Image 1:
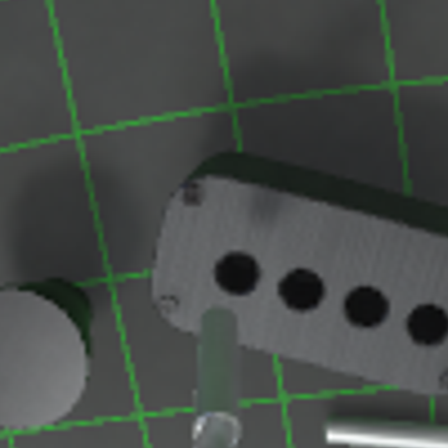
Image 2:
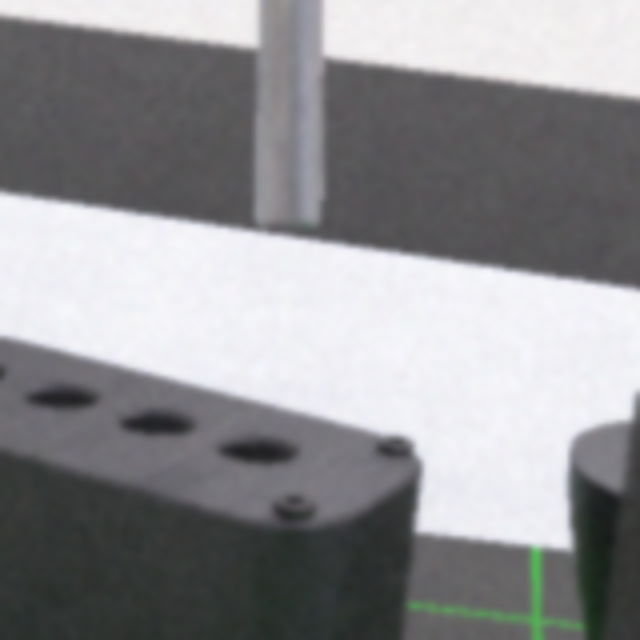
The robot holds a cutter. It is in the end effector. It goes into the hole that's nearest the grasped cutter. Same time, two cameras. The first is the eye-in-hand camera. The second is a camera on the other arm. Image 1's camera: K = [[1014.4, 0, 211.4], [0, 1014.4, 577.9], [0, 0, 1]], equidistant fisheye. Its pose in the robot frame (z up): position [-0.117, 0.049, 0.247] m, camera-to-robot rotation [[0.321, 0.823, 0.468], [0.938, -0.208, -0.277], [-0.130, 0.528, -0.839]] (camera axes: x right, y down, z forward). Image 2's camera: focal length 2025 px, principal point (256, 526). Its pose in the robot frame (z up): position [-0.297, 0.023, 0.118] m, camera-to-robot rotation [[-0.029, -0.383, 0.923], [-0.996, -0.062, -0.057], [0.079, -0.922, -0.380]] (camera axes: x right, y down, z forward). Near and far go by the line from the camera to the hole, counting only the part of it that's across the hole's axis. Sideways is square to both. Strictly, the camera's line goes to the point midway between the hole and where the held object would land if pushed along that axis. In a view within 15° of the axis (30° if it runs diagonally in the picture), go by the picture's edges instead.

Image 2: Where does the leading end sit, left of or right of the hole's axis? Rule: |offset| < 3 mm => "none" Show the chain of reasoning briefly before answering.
Leading end at (288, 227), hole at (257, 449)
Gap along the axis ≈ 26.7 mm
Pushed straight in, it lands at (269, 443)
Its miss has a component of 11.5 px right
Scale that way ≈ 8.33 px/mm
Offset = 11.5 / 8.33 = 1.4 mm
=> none
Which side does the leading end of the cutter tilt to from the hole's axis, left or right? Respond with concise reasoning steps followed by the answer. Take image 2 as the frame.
Leading end at (288, 227)
20 mm back along its center line: (290, 49)
If it were straight, that would be at (303, 52)
The difference has a component of 13.1 px left
At about 8.87 px/mm, that's 13.1 / 8.87 = 1.5 mm
Its rear end leans asin(1.5 / 20) = 4° that way, so its leading end points right
=> Right
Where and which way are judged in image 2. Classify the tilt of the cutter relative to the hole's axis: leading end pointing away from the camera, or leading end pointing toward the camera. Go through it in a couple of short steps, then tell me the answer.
If it were straight, the cutter would be seen about 76° from end-on
It's seen about 86° from end-on
Its rear end leans 86 - 76 = 10° away from the camera, so its leading end points toward the camera
=> Toward
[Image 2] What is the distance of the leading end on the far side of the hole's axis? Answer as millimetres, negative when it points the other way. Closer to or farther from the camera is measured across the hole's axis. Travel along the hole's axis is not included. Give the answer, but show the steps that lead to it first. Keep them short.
Image 2: leading end at (288, 227), hole at (257, 449)
Image 1: leading end at (218, 322), hole at (237, 273)
Let g be the gap along the axis, d the offset away from image 2's camera, and s the offset to the right in image 2
s ≈ 1.4 mm
In image 2 it looks 25.9 mm out along the axis: 0.94 g + 0.34 d = 25.9
In image 1 it looks 10.0 mm out along the axis: 0.28 g + 0.77 d + 0.57 s = 10.0
Solving: g = 26.7 mm, d = 2.2 mm
=> +2.2
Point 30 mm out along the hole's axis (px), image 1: (220, 314)
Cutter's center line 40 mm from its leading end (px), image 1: (217, 433)
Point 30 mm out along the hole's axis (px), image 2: (278, 202)
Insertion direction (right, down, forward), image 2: [-0.08, 0.92, 0.38]
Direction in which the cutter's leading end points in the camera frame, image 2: [-0.01, 0.98, 0.21]
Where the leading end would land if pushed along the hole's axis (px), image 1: (234, 285)
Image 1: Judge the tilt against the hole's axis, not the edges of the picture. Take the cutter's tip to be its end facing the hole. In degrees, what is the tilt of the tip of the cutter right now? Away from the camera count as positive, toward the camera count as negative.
-6°
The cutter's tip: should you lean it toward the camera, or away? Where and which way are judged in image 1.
away
